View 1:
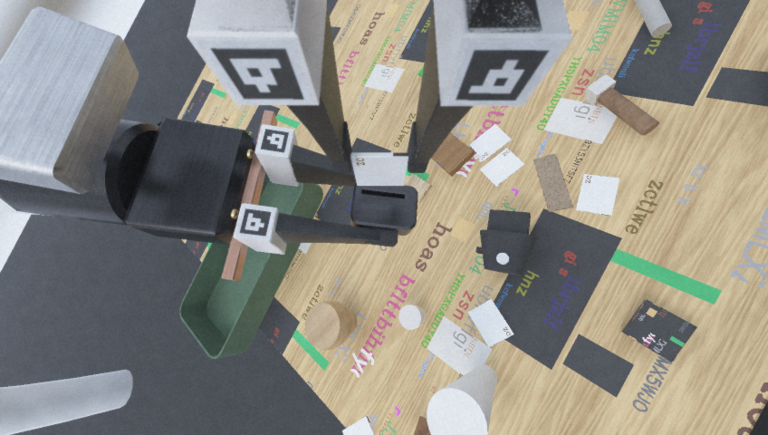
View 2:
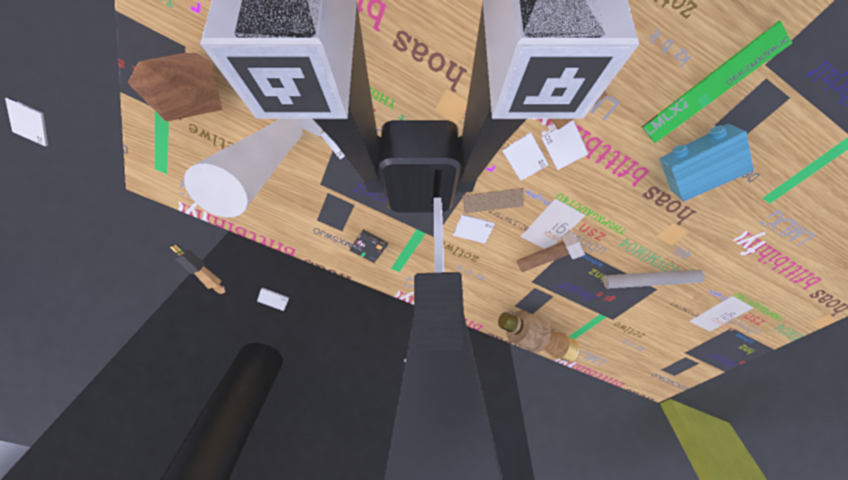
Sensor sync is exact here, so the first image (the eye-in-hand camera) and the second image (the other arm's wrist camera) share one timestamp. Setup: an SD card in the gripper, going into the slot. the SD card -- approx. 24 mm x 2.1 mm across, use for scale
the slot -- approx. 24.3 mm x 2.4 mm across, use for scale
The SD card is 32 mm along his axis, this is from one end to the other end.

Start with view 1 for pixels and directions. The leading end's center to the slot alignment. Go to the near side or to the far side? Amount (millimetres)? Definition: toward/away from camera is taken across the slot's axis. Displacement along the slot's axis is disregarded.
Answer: 0.1 mm to the near side

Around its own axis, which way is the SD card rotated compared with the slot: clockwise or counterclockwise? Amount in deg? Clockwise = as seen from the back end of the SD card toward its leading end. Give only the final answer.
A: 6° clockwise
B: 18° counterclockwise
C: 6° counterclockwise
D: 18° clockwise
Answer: C

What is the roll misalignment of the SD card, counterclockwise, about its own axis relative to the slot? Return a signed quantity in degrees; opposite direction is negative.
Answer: 6

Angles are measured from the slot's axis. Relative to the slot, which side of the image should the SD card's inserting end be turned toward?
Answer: Left

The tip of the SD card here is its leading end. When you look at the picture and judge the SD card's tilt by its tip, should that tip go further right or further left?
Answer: The tip should go further left.

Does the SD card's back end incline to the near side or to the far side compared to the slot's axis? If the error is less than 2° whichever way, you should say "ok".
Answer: ok

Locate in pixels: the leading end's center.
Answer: [380, 184]

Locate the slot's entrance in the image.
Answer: [383, 193]

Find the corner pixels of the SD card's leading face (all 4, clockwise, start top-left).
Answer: [357, 182], [403, 182], [403, 185], [357, 185]

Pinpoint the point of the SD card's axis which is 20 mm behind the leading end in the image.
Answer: [379, 167]

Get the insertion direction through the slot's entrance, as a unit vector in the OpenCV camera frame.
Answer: [-0.07, 0.29, 0.95]

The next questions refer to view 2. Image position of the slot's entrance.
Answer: [436, 189]

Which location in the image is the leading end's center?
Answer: [439, 217]

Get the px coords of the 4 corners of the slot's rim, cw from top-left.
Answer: [434, 170], [442, 170], [438, 205], [432, 205]

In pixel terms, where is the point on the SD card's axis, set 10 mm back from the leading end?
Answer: [439, 244]

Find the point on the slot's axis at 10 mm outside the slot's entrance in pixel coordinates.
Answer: [437, 215]

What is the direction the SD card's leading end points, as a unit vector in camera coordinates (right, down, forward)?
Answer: [0.01, -0.89, 0.45]

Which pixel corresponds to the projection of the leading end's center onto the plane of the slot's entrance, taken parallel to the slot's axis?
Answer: [438, 185]

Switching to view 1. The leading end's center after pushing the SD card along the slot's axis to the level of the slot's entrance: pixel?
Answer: [378, 192]
